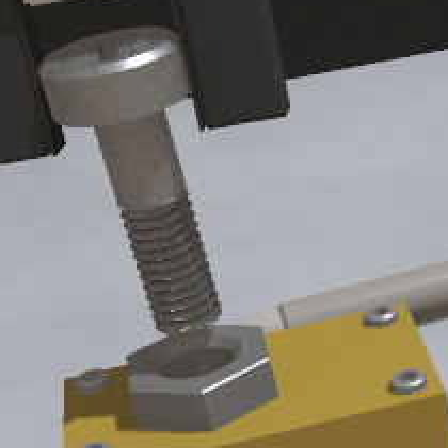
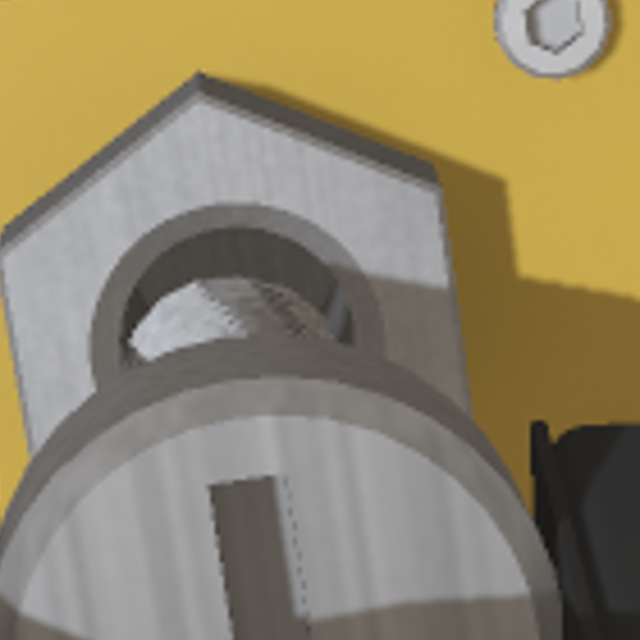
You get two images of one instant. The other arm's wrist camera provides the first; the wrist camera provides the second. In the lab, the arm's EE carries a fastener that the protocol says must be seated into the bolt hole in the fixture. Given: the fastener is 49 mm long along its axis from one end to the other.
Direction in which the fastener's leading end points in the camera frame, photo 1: [0.16, 0.87, 0.47]
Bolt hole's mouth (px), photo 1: (196, 356)
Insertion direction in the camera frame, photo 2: [-0.04, -0.27, 0.96]
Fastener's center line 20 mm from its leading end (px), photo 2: (247, 480)
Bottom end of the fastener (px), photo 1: (189, 320)
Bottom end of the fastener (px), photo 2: (231, 383)
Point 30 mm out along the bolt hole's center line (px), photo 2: (240, 491)
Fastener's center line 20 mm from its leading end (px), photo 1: (158, 215)
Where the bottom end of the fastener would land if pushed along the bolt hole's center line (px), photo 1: (198, 355)
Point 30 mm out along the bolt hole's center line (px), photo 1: (155, 198)
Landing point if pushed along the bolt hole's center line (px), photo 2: (231, 354)
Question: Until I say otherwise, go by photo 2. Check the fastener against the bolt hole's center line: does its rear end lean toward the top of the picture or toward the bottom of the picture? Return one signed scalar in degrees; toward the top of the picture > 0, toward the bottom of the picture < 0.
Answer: 0
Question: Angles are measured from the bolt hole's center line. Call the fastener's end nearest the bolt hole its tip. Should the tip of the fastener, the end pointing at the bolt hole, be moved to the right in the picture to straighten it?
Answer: Yes
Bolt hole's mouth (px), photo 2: (237, 349)
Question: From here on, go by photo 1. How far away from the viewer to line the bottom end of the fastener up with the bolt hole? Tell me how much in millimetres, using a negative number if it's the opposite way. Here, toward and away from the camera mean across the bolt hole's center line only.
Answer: -0.2
